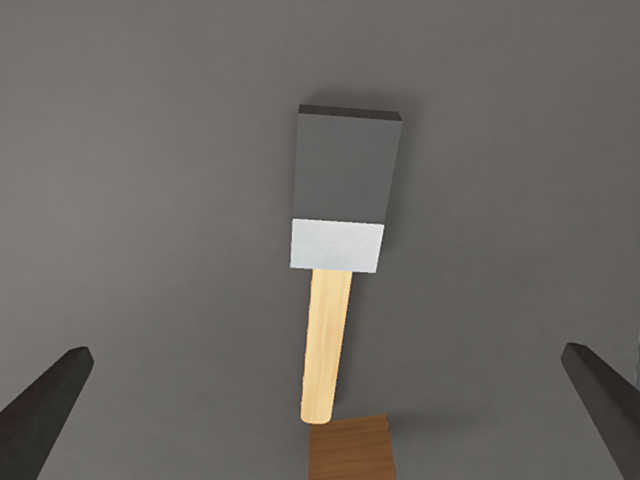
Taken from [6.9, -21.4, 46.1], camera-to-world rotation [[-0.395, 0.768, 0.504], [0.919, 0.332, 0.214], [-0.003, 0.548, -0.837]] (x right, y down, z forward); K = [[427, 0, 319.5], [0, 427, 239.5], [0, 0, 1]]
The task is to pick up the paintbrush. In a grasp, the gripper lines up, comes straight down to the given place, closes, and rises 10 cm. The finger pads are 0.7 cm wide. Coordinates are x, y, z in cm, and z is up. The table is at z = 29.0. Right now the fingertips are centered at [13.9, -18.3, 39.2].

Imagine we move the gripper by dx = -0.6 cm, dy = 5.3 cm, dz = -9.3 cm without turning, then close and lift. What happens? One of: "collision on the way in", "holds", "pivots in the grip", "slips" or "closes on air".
collision on the way in

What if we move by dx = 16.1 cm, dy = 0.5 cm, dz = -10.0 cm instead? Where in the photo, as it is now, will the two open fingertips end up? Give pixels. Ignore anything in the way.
[140, 395] and [317, 394]

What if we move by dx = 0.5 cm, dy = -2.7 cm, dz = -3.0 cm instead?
[37, 257] and [424, 253]

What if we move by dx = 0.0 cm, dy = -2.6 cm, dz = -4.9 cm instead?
[78, 212] and [424, 208]

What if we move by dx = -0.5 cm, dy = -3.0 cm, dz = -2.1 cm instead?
[11, 244] and [442, 240]

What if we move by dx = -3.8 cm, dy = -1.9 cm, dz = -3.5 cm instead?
[94, 126] and [538, 120]

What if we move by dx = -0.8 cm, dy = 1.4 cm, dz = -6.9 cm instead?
[219, 206] and [519, 203]
